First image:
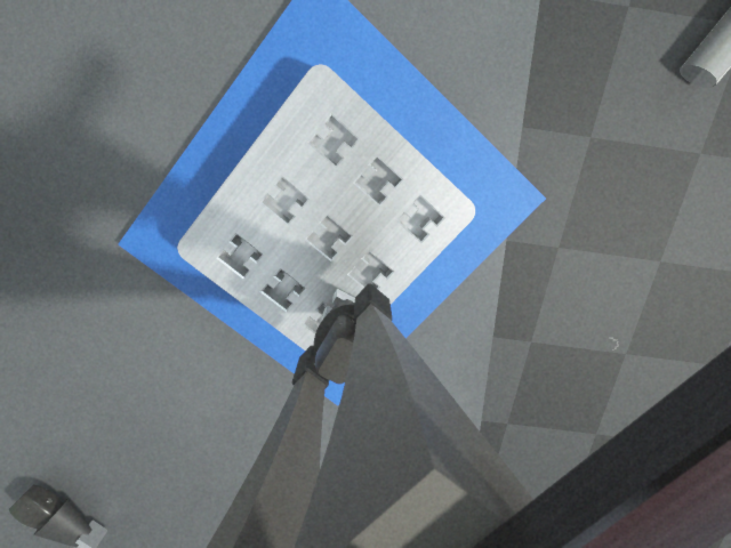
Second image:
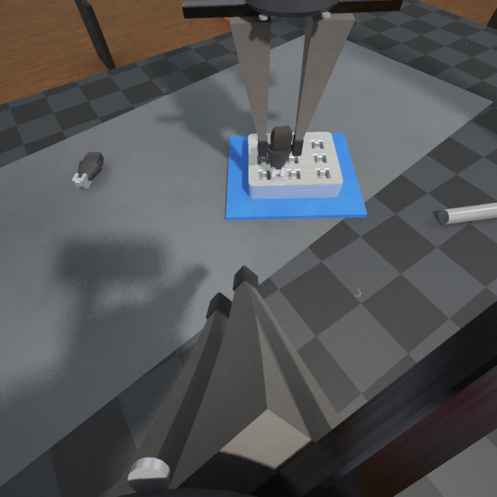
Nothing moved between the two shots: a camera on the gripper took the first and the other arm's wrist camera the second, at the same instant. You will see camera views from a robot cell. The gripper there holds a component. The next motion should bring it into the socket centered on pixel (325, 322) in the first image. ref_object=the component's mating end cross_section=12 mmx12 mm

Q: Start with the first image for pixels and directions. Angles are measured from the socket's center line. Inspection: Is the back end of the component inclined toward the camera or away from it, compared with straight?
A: The back end is inclined 3° toward the camera.
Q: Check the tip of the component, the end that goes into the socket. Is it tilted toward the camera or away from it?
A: Away from it
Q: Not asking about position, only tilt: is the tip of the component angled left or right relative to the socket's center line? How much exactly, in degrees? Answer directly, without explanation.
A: left, 2°
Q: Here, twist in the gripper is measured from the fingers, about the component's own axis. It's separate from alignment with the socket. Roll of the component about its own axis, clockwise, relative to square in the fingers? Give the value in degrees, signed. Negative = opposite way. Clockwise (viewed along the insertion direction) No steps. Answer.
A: -11
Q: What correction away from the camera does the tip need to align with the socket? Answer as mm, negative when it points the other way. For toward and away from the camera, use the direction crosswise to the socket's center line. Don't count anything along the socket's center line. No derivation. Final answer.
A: 9.7
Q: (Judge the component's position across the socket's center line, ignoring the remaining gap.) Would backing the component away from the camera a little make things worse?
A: No
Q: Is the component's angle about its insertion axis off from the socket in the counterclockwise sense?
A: Yes.
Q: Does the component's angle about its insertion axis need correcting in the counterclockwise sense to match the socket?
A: No.
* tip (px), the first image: (343, 307)
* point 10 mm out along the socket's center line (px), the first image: (322, 333)
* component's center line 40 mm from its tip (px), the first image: (341, 350)
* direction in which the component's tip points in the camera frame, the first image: [-0.04, -0.26, 0.96]
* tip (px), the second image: (276, 172)
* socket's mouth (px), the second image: (264, 174)
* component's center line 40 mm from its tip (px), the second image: (281, 136)
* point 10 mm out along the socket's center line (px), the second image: (264, 167)
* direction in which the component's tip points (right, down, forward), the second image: [-0.03, 0.53, 0.84]
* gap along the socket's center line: 3.2 mm
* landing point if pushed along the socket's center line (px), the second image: (276, 174)
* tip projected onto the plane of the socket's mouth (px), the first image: (343, 304)
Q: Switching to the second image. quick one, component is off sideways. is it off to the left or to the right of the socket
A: to the right
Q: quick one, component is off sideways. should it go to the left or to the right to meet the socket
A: to the left
